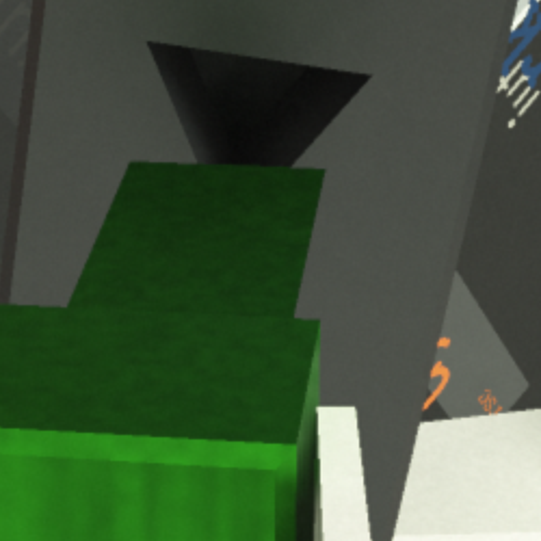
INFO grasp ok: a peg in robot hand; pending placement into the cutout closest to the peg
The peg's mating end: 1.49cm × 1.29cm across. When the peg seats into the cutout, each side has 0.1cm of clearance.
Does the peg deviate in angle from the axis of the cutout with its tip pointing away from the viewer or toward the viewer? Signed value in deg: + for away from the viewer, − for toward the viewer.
0
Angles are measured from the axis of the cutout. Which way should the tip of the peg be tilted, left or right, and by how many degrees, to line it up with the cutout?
Left, 6 degrees
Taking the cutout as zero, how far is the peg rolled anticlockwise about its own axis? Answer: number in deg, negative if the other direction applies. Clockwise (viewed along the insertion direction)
9
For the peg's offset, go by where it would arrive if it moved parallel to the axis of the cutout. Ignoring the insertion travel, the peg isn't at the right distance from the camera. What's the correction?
Bring it closer to the camera.
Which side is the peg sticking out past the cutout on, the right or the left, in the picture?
left
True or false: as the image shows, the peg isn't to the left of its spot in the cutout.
False
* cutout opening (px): [249, 119]
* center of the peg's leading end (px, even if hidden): [228, 212]
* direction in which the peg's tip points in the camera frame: [0.15, -0.46, 0.87]
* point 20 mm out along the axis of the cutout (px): [245, 221]
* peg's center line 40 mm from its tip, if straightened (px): [215, 485]
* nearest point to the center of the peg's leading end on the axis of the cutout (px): [247, 177]
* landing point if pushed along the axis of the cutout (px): [231, 153]
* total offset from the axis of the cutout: 3.3 mm
